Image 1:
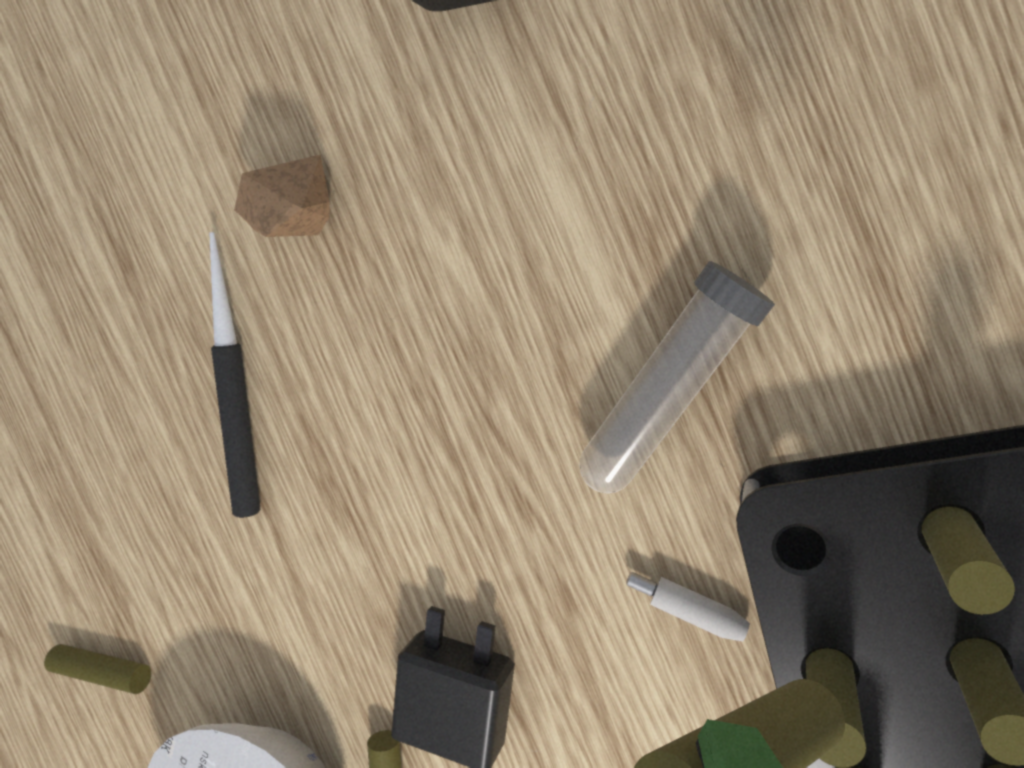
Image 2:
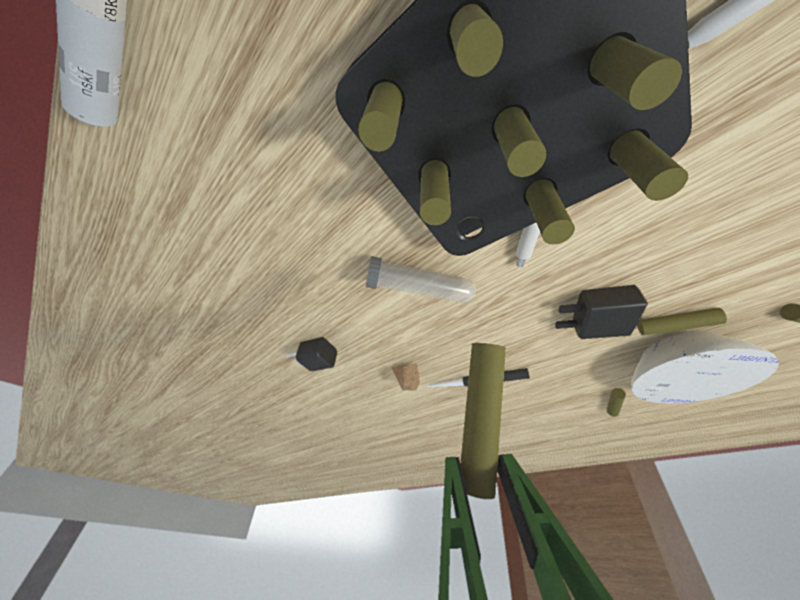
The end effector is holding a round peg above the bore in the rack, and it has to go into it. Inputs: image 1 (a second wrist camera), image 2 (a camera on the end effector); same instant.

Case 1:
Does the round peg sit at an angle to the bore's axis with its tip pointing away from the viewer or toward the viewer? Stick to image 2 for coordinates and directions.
toward
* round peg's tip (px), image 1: (809, 714)
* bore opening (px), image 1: (800, 549)
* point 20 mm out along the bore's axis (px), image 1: (802, 577)
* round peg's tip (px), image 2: (488, 345)
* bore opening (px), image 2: (470, 229)
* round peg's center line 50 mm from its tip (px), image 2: (478, 472)
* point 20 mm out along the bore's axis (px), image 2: (473, 249)
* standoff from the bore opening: 84.8 mm
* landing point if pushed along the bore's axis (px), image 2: (470, 229)
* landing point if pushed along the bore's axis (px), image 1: (800, 550)

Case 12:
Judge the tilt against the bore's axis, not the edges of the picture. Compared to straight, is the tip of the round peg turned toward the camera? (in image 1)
No
